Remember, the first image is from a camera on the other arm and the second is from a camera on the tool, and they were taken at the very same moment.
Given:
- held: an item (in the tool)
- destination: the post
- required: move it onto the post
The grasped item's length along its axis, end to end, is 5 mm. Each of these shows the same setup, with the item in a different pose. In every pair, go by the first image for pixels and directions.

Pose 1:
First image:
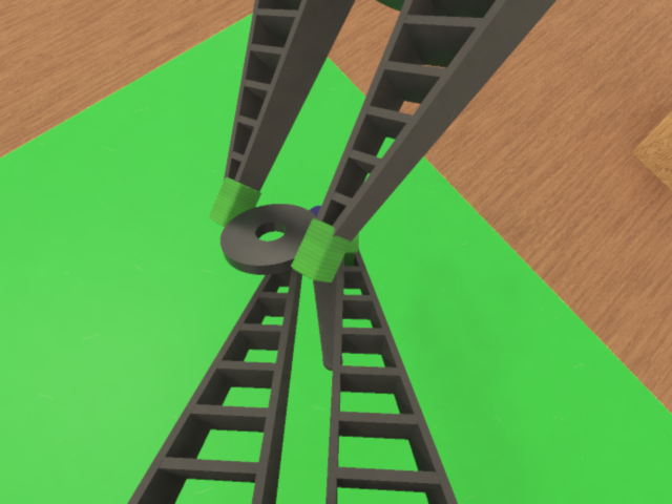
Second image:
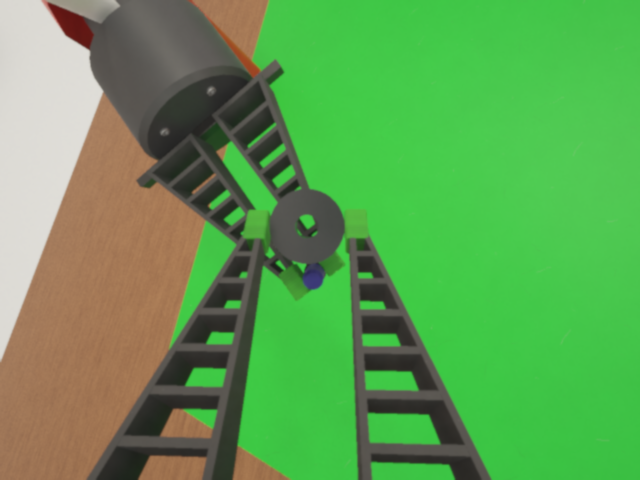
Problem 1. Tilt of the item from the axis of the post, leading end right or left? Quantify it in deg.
0.0°
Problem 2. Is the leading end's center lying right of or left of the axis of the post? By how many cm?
Left, 1.99 cm
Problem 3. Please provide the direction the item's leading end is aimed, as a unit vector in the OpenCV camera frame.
[0.05, 0.77, 0.64]

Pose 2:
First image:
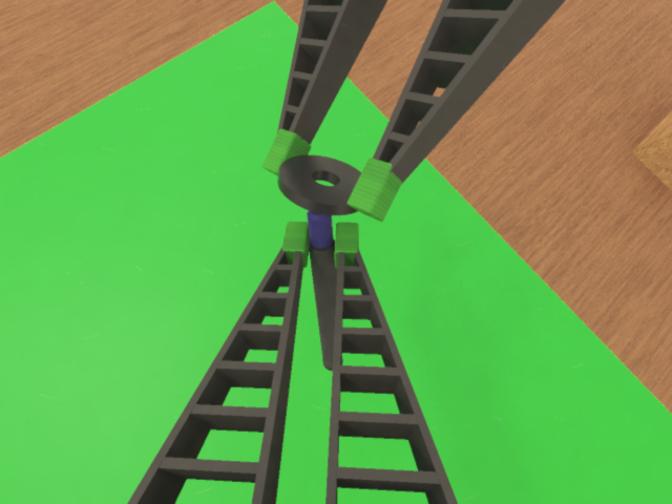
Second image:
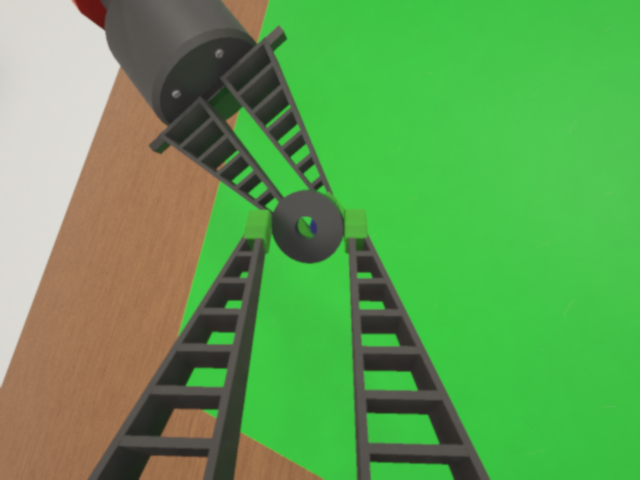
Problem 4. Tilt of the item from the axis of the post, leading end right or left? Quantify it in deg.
Left, 15.6°
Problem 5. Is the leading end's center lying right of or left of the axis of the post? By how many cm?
Right, 0.27 cm
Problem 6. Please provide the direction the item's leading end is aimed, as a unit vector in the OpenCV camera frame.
[-0.22, 0.75, 0.62]

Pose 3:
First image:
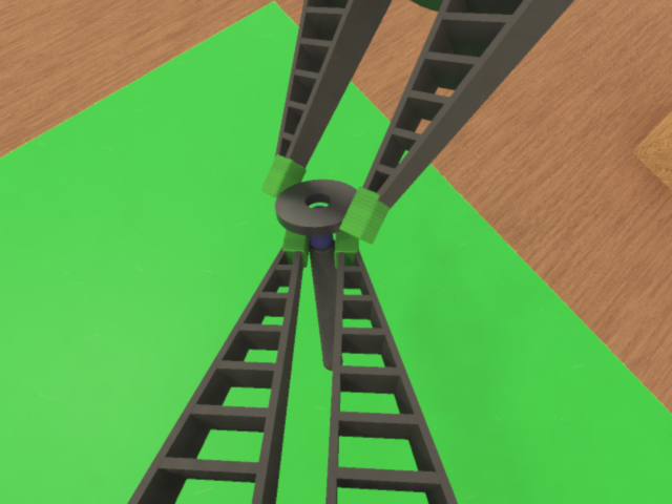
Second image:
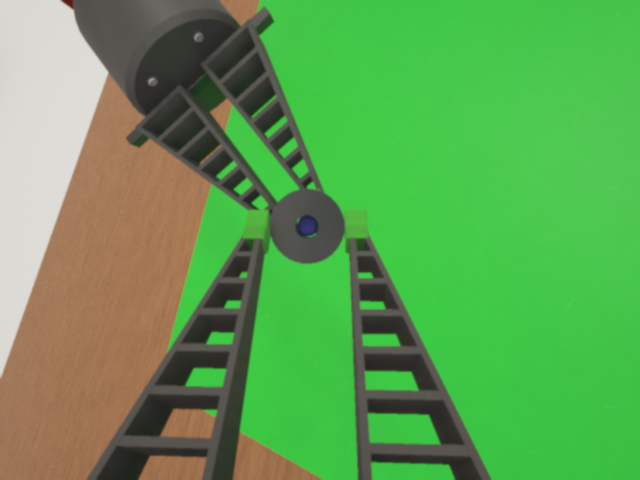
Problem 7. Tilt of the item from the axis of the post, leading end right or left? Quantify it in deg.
0.0°
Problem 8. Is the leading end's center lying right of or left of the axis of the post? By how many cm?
0.00 cm
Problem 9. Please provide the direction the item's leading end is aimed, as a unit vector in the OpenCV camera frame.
[0.05, 0.77, 0.64]

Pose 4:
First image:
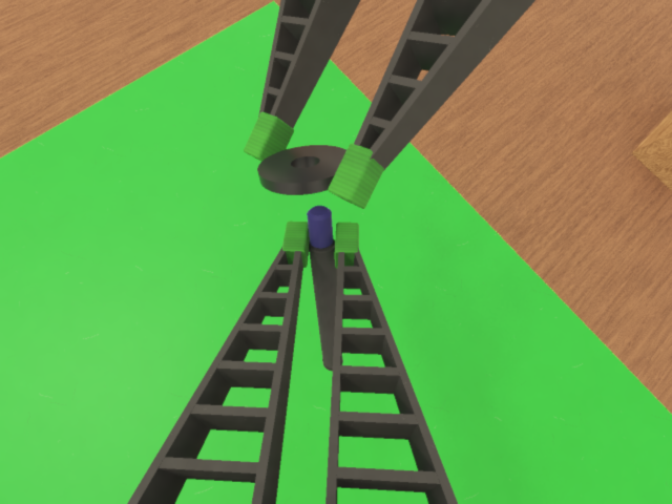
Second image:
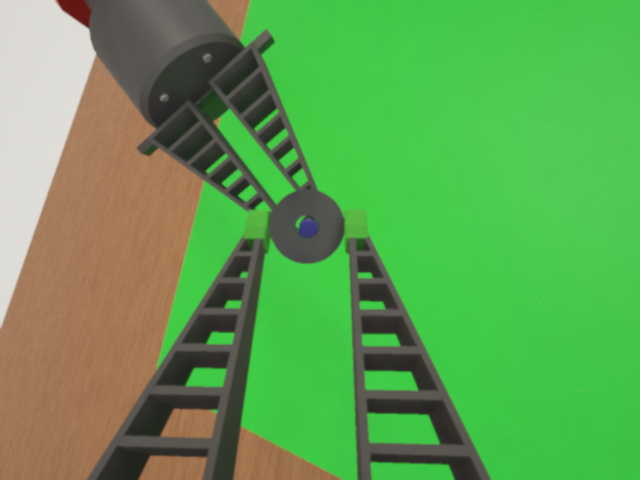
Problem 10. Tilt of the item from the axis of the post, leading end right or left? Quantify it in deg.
Right, 2.0°
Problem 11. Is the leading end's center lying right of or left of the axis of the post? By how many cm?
Left, 0.33 cm
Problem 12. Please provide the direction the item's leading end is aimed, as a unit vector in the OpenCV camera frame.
[0.10, 0.81, 0.57]
